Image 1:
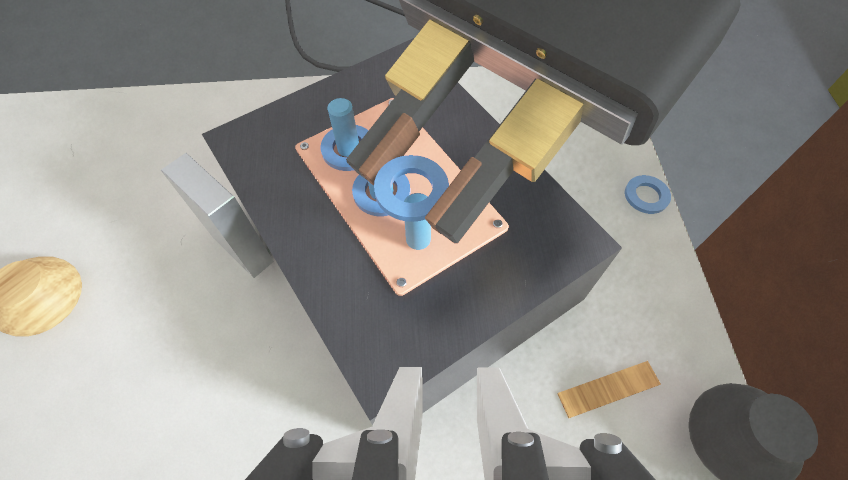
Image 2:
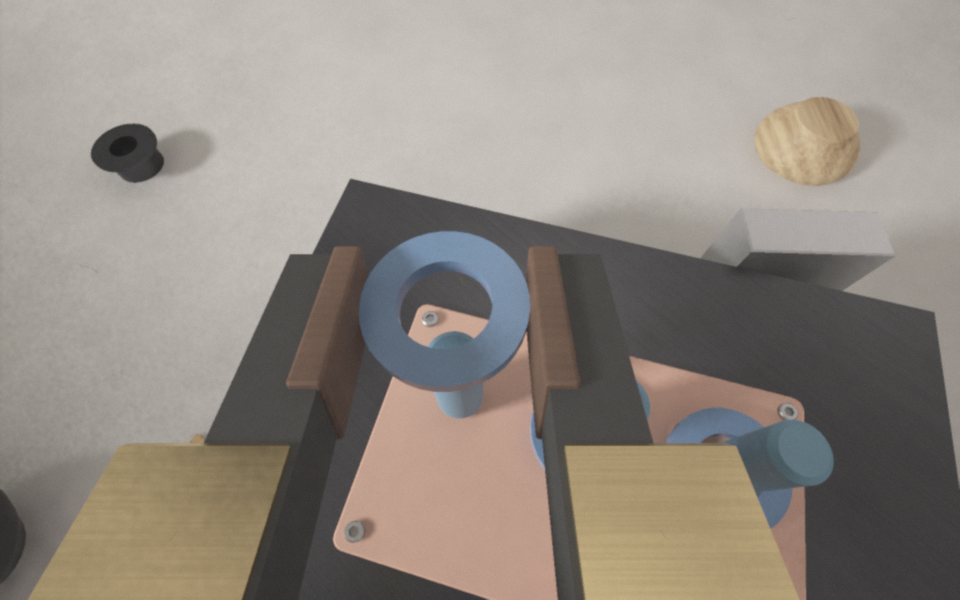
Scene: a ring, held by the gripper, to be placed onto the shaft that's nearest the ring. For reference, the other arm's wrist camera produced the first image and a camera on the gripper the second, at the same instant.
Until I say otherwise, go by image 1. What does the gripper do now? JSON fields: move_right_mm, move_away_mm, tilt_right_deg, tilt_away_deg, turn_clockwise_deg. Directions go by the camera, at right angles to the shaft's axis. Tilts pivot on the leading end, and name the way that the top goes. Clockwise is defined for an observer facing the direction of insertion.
{"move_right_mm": 2.5, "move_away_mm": 3.6, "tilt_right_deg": -1, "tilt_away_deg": 1, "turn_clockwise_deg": 0}

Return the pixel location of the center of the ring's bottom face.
[411, 190]

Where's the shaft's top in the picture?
[417, 202]

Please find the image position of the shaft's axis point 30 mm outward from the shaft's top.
[416, 165]

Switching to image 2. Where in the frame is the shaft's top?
[453, 356]

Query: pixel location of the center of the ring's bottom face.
[446, 311]

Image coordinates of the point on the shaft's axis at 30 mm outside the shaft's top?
[443, 301]

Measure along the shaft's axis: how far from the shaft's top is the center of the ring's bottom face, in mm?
16 mm

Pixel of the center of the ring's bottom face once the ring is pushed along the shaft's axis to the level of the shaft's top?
[450, 339]

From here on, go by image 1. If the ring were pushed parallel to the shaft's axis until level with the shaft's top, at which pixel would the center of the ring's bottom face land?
[412, 208]
